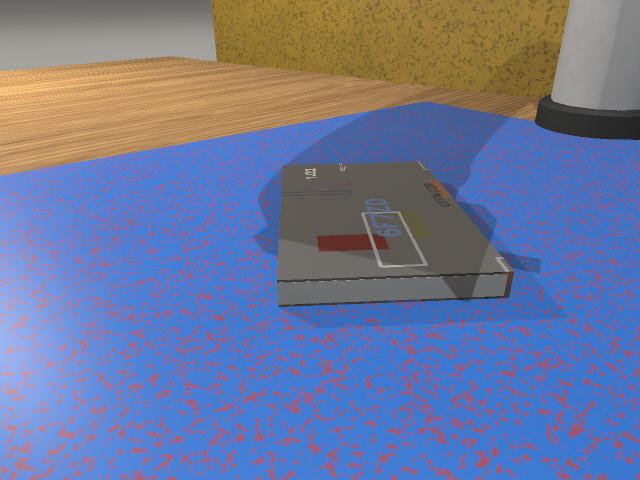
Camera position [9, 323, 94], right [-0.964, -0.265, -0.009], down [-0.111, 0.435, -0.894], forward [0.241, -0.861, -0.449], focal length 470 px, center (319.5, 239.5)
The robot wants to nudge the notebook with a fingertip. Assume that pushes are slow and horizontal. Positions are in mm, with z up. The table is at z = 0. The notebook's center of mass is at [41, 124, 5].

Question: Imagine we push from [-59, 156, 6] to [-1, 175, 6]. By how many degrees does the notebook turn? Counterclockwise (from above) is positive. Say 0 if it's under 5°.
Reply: -13
